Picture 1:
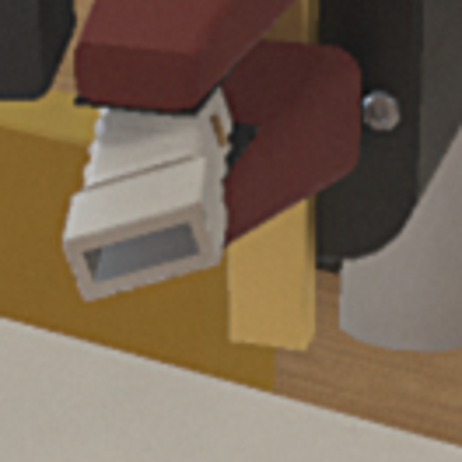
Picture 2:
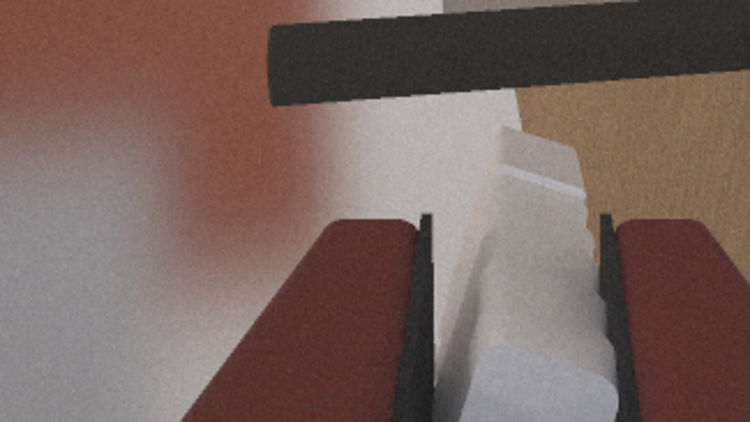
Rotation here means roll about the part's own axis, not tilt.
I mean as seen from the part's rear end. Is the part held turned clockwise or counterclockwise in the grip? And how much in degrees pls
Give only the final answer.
Clockwise, 18 deg
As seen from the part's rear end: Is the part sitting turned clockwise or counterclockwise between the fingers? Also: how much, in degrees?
Clockwise, 18 deg
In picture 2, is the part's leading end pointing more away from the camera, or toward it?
Away
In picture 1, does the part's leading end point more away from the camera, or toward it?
Toward
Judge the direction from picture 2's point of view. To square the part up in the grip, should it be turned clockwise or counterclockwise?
Counterclockwise
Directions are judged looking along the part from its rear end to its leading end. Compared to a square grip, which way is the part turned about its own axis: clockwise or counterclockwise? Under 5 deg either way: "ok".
Clockwise
